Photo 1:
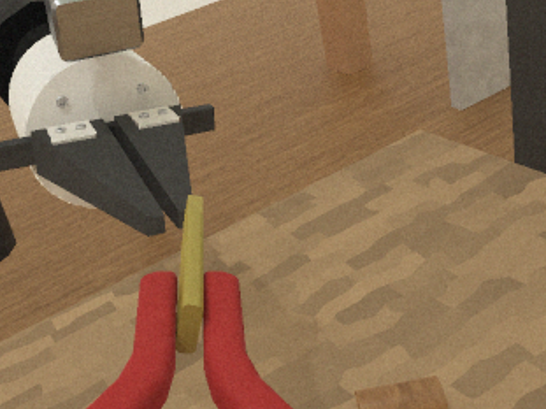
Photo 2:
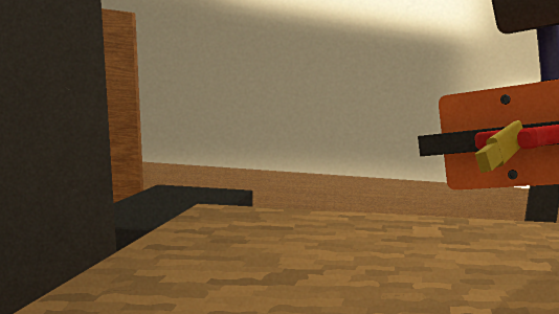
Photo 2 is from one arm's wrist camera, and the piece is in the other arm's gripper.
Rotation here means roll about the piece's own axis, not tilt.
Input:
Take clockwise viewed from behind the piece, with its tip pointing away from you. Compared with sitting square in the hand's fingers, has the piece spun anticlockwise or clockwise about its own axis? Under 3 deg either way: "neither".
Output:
Clockwise
